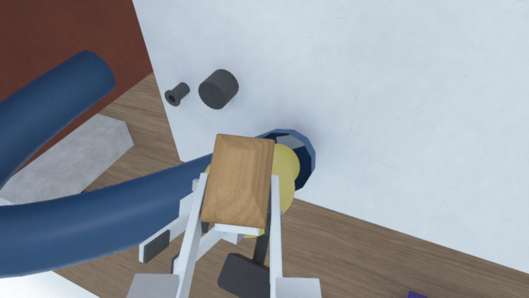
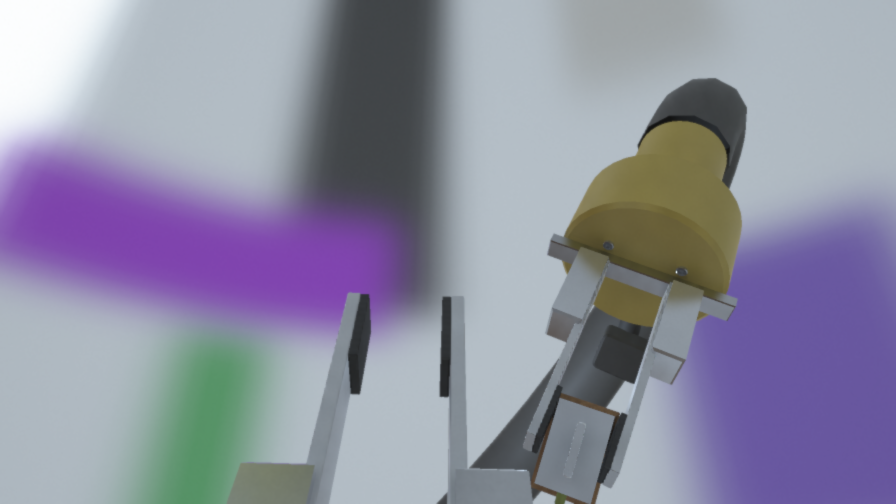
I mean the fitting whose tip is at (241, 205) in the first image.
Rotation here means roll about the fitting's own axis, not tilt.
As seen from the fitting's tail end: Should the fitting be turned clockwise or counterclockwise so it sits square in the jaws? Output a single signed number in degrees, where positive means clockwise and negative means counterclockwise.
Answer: -5
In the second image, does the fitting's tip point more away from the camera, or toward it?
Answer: Toward
